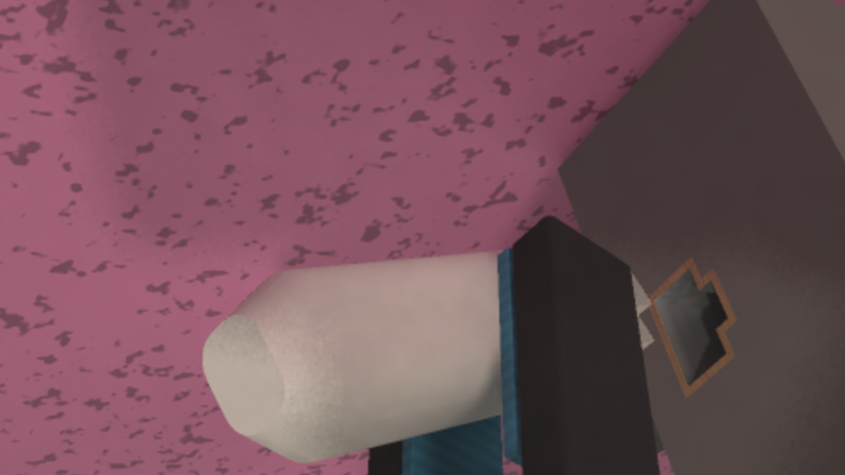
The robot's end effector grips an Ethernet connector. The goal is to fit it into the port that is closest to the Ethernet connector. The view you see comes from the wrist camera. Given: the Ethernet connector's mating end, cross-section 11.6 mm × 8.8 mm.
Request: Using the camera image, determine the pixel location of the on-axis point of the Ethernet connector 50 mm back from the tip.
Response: [300, 365]
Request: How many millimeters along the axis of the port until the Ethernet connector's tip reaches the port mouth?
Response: 13.4 mm
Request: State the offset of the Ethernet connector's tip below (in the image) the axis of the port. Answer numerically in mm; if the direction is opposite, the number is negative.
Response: -0.2
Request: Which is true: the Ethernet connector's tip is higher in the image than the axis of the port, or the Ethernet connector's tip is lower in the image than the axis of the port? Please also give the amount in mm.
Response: Higher, 0.2 mm
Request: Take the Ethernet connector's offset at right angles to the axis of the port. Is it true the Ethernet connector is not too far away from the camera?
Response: Yes
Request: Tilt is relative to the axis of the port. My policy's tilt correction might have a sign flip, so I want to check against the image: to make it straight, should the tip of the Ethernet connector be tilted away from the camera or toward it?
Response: The tip should be tilted toward the camera.
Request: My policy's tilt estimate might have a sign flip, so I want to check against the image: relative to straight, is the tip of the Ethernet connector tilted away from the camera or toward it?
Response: The tip is tilted away from the camera.
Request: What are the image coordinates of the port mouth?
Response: [689, 326]
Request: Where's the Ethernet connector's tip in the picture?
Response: [606, 312]
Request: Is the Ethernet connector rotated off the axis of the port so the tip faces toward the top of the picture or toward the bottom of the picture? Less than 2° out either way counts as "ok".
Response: Up
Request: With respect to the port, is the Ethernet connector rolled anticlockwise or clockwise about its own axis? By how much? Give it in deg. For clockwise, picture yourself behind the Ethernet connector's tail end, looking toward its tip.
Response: Clockwise, 1°
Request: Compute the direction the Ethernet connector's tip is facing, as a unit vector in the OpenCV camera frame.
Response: [0.60, 0.02, 0.80]
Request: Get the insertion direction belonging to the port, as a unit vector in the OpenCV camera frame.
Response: [0.82, 0.18, 0.55]
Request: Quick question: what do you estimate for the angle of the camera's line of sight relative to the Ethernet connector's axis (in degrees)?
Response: 31°
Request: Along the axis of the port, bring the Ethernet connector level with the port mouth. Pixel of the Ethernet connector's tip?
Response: [693, 325]
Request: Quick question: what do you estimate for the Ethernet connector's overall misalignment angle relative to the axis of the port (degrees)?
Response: 22°
